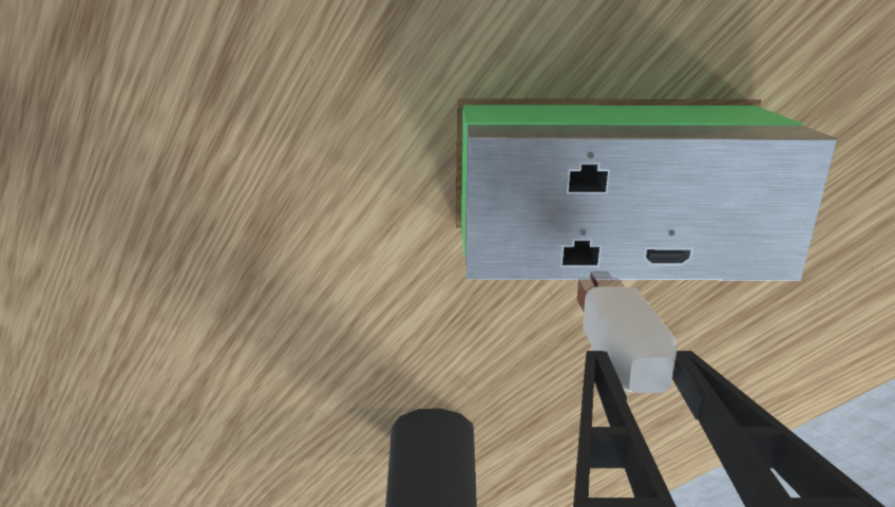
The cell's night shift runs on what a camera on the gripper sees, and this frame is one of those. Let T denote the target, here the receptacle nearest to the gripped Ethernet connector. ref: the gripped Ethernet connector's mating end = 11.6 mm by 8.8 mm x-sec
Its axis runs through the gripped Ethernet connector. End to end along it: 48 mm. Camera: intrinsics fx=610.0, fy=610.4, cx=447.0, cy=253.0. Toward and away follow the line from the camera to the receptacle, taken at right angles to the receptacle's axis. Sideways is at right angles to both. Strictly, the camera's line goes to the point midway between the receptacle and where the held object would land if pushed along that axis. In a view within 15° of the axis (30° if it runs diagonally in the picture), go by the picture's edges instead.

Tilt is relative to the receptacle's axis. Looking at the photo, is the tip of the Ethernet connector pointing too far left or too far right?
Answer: It's pointing too far left.
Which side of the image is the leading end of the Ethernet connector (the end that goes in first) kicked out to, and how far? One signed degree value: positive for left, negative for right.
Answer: 2.2°
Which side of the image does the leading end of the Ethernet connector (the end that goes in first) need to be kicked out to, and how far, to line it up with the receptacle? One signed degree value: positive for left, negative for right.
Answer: -2.2°
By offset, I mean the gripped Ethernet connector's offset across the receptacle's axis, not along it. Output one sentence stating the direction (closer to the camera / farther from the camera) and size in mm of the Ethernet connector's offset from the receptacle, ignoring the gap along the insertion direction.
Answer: The Ethernet connector is 1.1 mm closer to the camera.
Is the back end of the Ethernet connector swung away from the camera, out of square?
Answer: No
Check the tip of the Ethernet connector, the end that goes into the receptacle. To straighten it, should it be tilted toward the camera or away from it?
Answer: Toward the camera
